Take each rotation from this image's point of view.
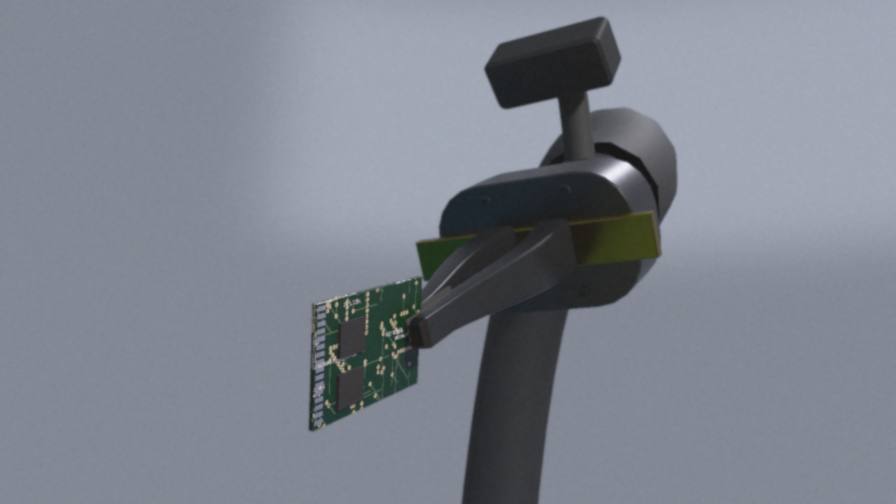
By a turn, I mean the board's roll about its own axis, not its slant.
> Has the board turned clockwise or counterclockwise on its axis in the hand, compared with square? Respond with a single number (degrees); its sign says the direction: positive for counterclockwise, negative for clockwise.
-12
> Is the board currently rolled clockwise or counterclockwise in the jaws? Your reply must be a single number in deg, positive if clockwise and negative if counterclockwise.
12
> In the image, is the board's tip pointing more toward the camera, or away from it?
toward
